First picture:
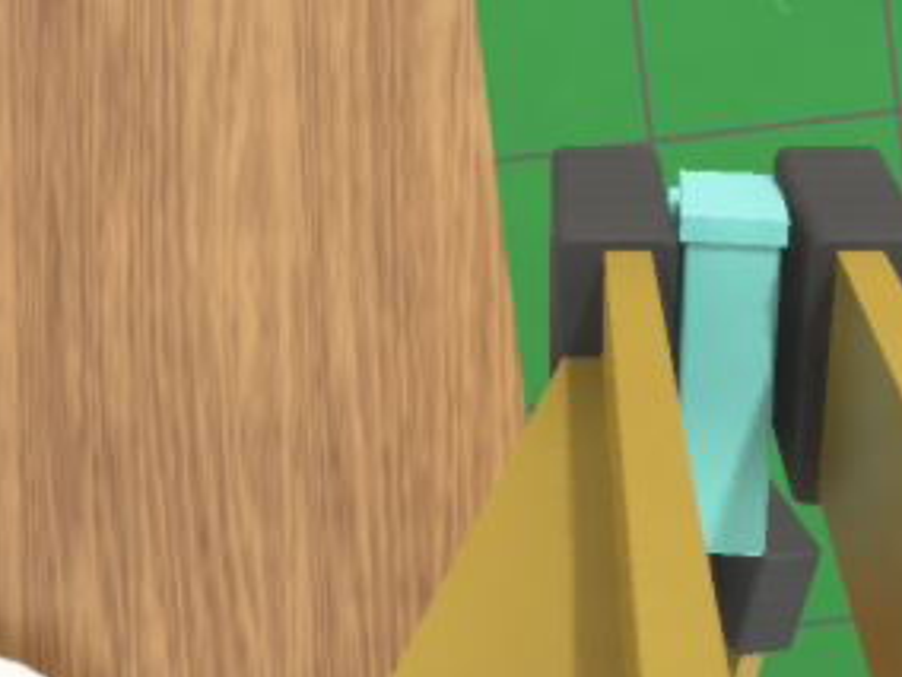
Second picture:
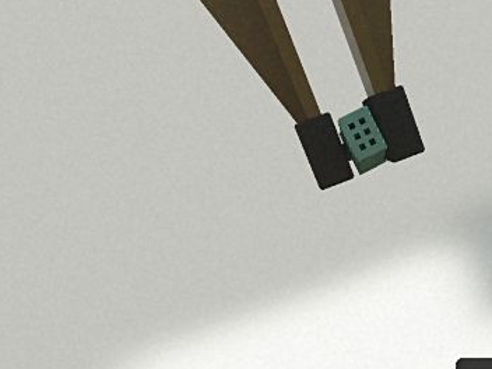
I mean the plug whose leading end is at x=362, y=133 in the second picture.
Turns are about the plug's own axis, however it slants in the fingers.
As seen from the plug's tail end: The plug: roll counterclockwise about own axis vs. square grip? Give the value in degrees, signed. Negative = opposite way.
-6

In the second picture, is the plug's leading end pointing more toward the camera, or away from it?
toward

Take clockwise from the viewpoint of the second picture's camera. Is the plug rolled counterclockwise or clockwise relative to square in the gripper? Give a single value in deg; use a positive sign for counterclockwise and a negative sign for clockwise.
+6
